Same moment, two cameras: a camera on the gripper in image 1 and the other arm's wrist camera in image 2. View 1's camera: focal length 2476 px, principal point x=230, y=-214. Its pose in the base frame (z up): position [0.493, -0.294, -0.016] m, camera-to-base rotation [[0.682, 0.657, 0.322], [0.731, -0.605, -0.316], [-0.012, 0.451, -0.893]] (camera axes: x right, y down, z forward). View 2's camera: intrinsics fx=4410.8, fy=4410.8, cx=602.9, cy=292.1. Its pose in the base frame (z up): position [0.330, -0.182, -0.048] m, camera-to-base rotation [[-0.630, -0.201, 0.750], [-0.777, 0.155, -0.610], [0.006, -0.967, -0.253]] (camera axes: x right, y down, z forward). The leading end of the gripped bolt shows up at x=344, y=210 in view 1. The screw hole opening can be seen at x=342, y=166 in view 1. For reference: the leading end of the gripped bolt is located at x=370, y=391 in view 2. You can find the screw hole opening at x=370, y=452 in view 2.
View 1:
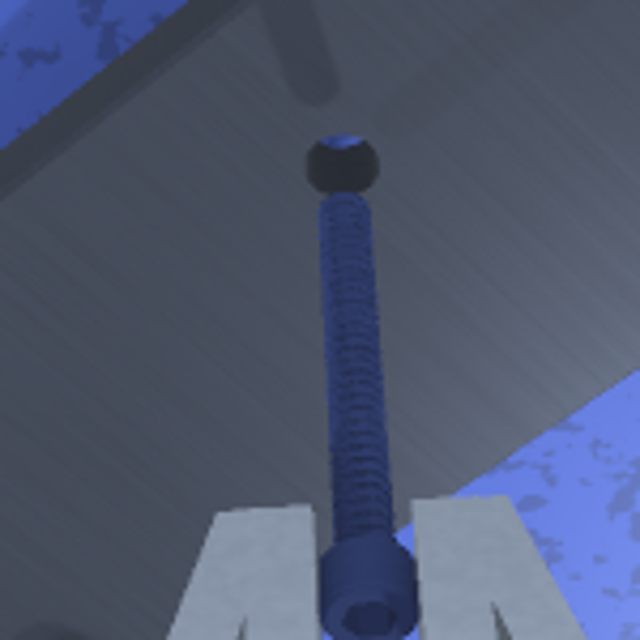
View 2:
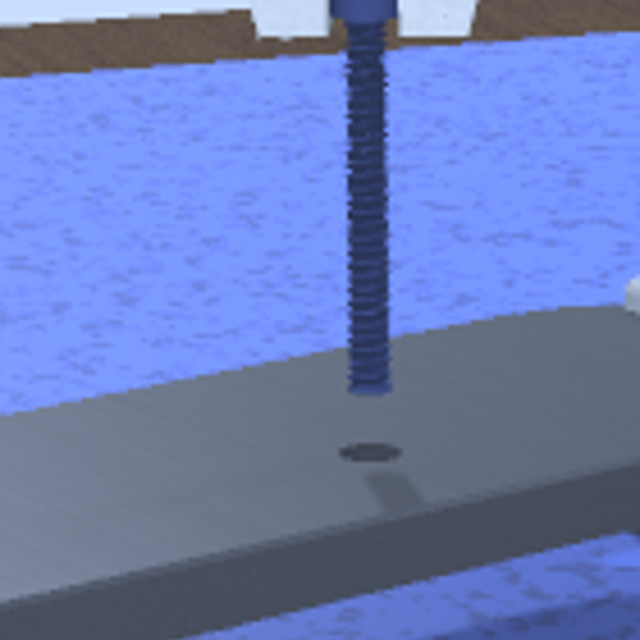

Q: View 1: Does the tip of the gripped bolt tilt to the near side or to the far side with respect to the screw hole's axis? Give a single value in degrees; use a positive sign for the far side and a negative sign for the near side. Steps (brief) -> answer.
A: If it were straight, the gripped bolt would be seen about 37° from end-on
It's seen about 42° from end-on
Its back end leans 42 - 37 = 5° to the far side, so its tip points to the near side
Answer: -5
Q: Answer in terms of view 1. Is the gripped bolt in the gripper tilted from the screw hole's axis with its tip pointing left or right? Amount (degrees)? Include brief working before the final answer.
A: Tip at x=344, y=210
20 mm back along its center line: x=361, y=491
If it were straight, that would be at x=356, y=463
The difference has a component of 4.2 px right
At about 20.89 px/mm, that's 4.2 / 20.89 = 0.2 mm
Its back end leans asin(0.2 / 20) = 1° that way, so its tip points left
Answer: 1° left
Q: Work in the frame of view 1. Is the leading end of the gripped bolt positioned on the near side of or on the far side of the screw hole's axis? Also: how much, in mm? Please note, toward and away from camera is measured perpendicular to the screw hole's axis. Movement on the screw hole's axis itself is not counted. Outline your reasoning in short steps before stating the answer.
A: View 1: tip at x=344, y=210, screw hole at x=342, y=166
View 2: tip at x=370, y=391, screw hole at x=370, y=452
Let g be the gap along the axis, d the offset away from view 1's camera, and s the offset to the right in view 1
s ≈ 0.0 mm
In view 1 it looks 2.4 mm out along the axis: 0.58 g + 0.81 d = 2.4
In view 2 it looks 4.0 mm out along the axis: 0.96 g + 0.29 d + 0.02 s = 4.0
Solving: g = 4.2 mm, d = 0.0 mm
Answer: 0.0 mm
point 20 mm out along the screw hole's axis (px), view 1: x=353, y=404
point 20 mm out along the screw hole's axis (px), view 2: x=368, y=157
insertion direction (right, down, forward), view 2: [-0.01, 0.97, 0.25]
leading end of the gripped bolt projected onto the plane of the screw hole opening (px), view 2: x=370, y=453
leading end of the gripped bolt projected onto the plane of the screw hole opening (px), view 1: x=342, y=165
